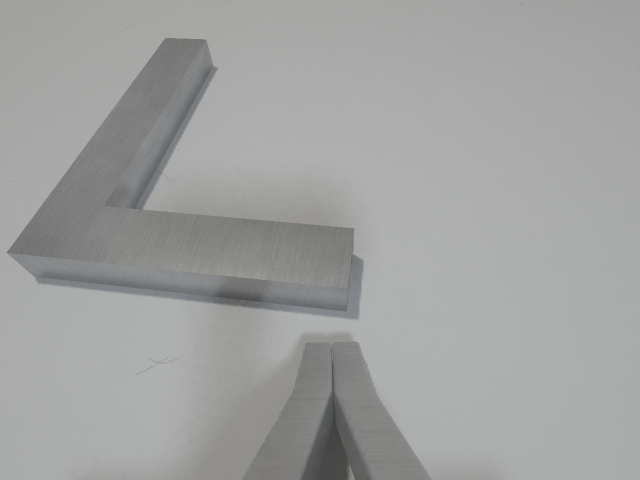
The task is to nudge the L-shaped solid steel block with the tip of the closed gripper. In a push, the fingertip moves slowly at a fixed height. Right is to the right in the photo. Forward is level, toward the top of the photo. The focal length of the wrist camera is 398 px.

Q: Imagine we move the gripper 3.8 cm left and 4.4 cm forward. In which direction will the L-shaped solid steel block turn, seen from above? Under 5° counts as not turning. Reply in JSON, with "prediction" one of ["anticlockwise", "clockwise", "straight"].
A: {"prediction": "anticlockwise"}

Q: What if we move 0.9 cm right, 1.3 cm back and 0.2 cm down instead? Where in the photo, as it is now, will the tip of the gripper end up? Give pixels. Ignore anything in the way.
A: (363, 403)

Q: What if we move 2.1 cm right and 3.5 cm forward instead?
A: (387, 264)
